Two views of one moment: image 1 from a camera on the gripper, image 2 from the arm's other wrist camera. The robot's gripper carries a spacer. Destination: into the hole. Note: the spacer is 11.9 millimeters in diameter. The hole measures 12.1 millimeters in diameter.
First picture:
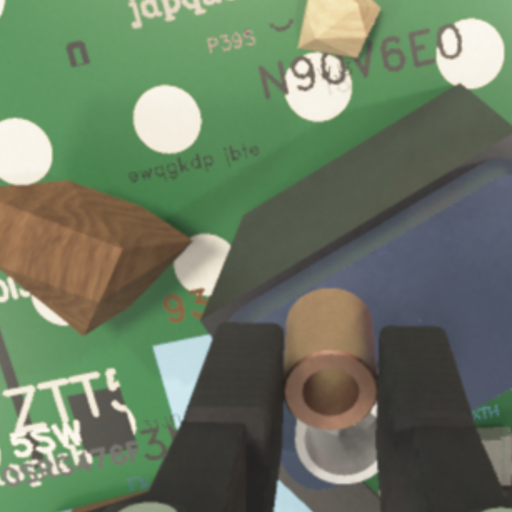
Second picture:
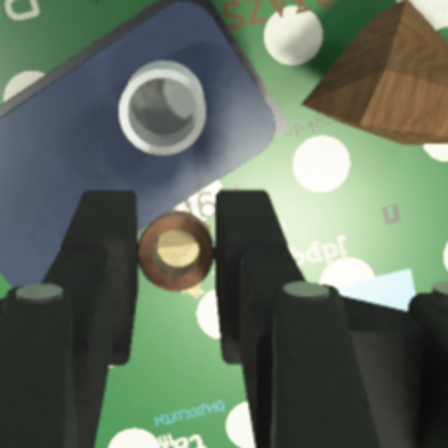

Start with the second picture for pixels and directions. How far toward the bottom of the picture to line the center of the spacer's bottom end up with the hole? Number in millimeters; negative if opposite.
-21
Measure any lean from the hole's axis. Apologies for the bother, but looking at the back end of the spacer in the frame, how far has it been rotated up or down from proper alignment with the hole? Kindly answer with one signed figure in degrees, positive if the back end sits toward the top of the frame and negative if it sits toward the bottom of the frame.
+11°
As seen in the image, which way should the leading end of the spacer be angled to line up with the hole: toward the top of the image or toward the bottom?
top
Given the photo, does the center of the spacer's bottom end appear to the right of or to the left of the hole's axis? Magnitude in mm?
right, 3 mm
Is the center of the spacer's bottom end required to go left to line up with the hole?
yes
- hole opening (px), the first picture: x=344, y=439
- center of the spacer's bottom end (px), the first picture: x=329, y=326
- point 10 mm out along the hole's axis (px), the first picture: x=344, y=469
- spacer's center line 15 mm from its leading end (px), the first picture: x=330, y=386
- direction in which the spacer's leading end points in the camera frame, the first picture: [-0.04, -0.48, 0.87]
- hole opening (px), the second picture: x=162, y=112
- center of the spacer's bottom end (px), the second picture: x=178, y=245
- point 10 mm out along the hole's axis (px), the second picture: x=161, y=120
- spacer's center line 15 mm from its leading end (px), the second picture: x=175, y=252
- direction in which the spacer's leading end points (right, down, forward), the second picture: [-0.01, -0.05, 1.00]
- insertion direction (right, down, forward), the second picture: [-0.03, -0.24, 0.97]
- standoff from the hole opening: 9 mm
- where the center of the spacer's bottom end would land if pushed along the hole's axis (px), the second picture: x=178, y=232
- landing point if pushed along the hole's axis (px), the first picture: x=330, y=306
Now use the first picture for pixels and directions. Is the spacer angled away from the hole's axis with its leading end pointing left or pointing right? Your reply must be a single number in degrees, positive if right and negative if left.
-1
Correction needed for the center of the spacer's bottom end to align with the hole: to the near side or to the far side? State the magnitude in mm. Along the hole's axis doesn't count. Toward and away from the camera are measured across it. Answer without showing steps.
far side, 21 mm
